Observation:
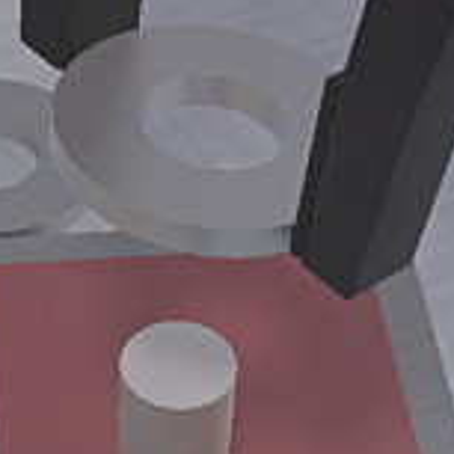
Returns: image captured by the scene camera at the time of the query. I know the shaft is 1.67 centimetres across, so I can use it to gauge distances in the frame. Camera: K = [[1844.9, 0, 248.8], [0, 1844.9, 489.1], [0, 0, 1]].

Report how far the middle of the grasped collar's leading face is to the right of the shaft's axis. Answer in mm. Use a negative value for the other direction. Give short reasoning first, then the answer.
Lower end at (210, 151), shaft at (178, 364)
Gap along the axis ≈ 39.3 mm
Pushed straight on, it lands at (196, 356)
Its miss has a component of 16.9 px right
Scale that way ≈ 6.97 px/mm
Offset = 16.9 / 6.97 = 2.4 mm
=> 2.4
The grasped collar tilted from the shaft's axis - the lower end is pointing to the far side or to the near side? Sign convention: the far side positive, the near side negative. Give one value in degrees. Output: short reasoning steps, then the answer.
If it were straight, the grasped collar would be seen about 48° from end-on
It's seen about 52° from end-on
Its back end leans 52 - 48 = 4° to the far side, so its lower end points to the near side
=> -4
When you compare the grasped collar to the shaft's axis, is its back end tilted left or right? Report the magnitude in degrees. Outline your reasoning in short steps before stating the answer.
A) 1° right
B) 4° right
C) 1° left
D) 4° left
Lower end at (210, 151)
10 mm back along its center line: (221, 86)
If it were straight, that would be at (214, 89)
The difference has a component of 6.1 px right
At about 8.14 px/mm, that's 6.1 / 8.14 = 0.7 mm
Its back end leans asin(0.7 / 10) = 4° that way, so its lower end points left
=> B
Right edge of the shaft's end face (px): (236, 368)
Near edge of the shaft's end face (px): (175, 408)
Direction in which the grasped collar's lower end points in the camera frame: [-0.14, 0.66, 0.74]
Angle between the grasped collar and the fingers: 0°
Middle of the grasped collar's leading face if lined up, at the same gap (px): (190, 158)
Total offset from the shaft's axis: 2.9 mm
